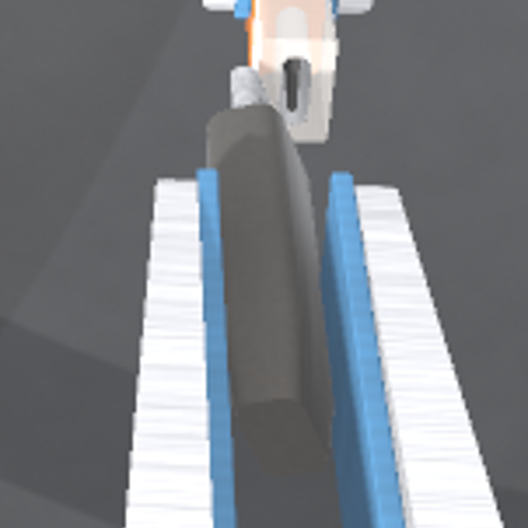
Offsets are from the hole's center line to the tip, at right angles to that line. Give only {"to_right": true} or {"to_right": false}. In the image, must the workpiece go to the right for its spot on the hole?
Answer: {"to_right": true}
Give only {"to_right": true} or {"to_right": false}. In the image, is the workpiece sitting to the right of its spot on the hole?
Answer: {"to_right": false}
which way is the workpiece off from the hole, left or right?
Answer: left
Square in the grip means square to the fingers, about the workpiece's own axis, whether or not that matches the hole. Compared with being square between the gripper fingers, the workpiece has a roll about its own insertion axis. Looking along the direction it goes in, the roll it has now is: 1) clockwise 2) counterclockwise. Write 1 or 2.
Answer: 2
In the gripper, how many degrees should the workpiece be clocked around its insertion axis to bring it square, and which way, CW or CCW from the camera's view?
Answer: 19.9° CW
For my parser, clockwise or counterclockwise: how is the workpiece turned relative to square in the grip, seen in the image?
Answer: counterclockwise
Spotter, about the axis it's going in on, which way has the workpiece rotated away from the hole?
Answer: Counterclockwise
